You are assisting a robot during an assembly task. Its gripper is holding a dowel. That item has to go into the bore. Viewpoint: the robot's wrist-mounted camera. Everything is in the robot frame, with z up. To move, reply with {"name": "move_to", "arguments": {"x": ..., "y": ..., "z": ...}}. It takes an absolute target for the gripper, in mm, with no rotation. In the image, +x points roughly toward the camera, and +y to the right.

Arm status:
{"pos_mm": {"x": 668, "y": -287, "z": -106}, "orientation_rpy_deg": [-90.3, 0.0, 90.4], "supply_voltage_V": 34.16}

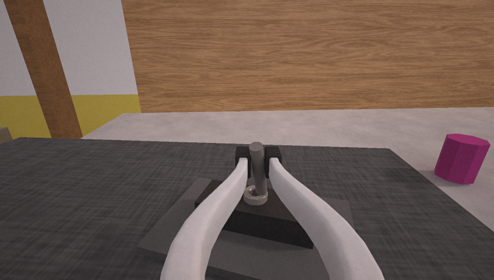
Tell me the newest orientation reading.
[-90.3, 0.0, 90.4]
